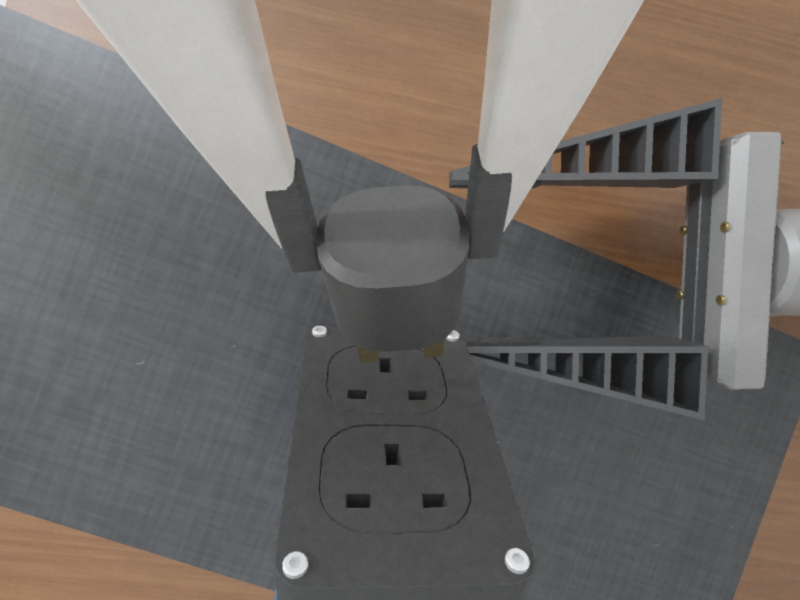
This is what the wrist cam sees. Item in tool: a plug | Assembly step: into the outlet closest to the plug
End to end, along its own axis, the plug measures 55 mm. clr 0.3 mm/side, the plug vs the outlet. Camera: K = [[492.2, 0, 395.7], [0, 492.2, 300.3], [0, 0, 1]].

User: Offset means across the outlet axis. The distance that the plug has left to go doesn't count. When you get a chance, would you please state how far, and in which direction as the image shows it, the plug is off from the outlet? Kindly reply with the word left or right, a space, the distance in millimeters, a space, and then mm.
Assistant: right 2.9 mm
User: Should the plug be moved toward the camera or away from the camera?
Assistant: away from the camera
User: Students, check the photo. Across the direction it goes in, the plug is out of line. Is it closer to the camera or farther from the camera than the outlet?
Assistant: Closer
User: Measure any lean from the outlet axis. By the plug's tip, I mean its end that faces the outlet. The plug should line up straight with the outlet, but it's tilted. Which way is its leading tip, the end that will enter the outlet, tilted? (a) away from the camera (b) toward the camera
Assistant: a
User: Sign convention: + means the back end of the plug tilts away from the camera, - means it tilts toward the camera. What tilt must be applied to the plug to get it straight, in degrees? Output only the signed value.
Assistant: +26
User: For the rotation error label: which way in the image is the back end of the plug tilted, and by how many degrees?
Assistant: Left, 6°
